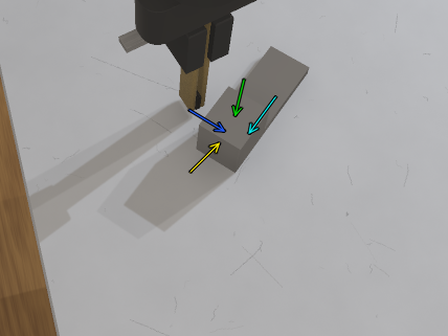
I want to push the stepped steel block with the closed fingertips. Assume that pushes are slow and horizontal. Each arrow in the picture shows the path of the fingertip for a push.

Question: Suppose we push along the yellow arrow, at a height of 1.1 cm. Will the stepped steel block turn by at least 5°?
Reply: No.
